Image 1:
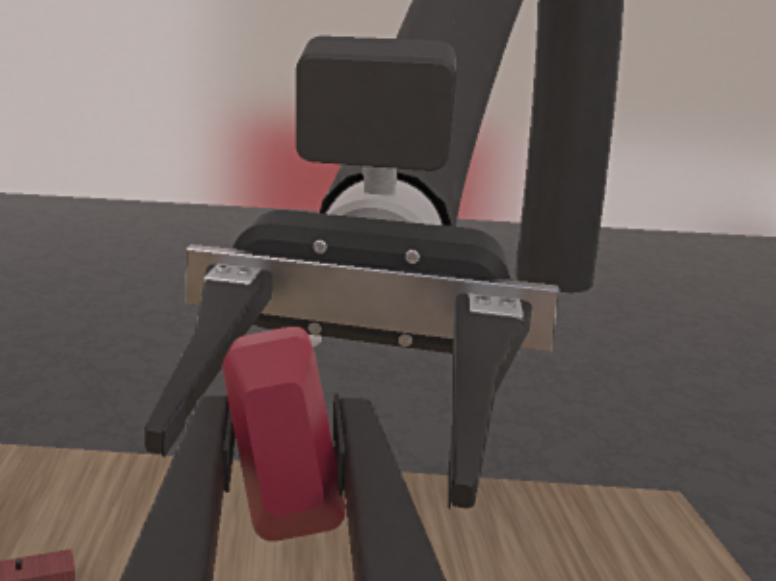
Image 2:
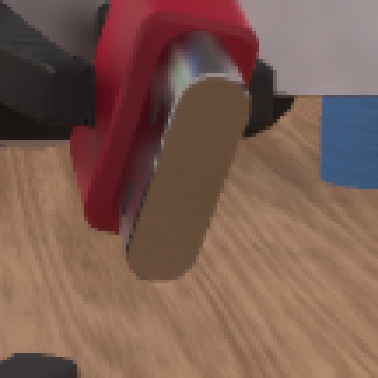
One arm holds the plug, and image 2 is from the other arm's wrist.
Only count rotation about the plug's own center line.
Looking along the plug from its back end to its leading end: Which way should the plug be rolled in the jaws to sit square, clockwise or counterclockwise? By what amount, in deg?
12° clockwise
